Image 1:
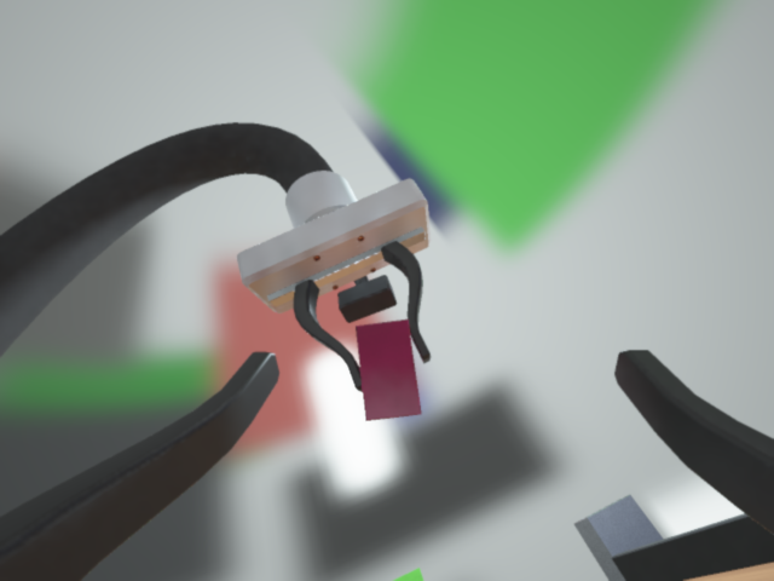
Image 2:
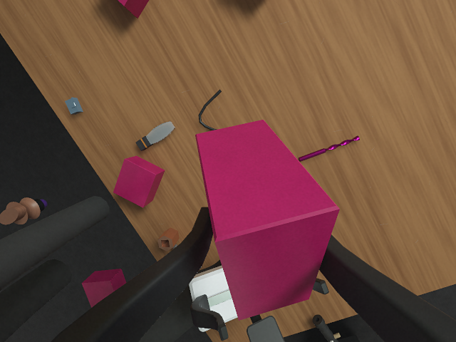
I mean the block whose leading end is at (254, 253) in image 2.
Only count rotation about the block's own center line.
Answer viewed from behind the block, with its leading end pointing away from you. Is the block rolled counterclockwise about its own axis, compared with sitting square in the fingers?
Yes
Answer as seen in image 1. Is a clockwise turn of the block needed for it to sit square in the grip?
No
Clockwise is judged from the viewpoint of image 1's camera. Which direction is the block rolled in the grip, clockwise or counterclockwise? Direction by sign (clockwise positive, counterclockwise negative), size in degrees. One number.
17
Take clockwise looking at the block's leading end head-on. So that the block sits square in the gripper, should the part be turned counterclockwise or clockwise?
Counterclockwise
